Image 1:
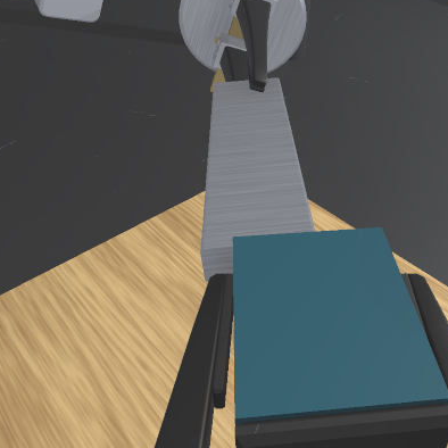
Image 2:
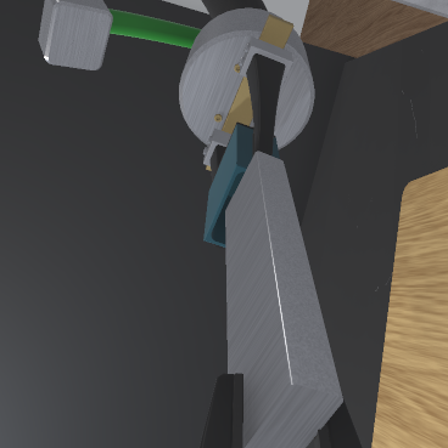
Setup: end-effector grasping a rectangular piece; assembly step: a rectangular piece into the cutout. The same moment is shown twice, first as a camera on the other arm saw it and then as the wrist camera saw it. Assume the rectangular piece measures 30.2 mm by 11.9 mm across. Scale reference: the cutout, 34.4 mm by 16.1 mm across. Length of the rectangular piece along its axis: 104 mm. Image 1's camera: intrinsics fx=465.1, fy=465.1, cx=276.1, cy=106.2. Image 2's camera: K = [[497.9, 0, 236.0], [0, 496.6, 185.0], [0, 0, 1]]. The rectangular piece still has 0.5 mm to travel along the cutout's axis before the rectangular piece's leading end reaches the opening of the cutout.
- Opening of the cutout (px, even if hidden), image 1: [306, 258]
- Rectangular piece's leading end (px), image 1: [260, 260]
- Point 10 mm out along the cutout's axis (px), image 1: [301, 231]
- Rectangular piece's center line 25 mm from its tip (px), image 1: [255, 200]
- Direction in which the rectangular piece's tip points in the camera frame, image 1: [0.09, 0.45, -0.89]
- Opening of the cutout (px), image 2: [242, 211]
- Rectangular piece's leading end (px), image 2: [253, 187]
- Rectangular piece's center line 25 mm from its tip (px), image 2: [257, 223]
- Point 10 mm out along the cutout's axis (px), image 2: [242, 225]
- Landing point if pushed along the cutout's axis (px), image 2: [253, 187]
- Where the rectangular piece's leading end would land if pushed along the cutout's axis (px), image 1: [260, 261]

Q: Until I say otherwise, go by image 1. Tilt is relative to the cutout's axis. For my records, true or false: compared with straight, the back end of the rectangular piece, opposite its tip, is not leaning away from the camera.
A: False

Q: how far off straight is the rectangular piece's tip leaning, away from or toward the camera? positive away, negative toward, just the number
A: -2°

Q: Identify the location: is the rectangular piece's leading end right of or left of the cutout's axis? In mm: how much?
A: 12.0 mm left

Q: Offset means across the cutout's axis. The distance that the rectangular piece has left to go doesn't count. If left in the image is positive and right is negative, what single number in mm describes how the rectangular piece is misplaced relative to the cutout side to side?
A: +12.0 mm

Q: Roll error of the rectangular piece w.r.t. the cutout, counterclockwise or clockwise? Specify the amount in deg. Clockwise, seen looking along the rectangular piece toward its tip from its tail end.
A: 3 deg clockwise

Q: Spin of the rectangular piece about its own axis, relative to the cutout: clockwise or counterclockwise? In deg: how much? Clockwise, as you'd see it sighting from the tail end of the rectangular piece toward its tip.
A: 3 deg clockwise

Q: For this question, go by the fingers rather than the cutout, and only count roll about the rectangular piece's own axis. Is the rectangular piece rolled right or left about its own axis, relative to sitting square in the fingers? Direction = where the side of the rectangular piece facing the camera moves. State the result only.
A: Left

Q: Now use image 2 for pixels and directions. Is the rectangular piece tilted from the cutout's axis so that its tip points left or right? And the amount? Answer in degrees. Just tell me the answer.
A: 2 deg left
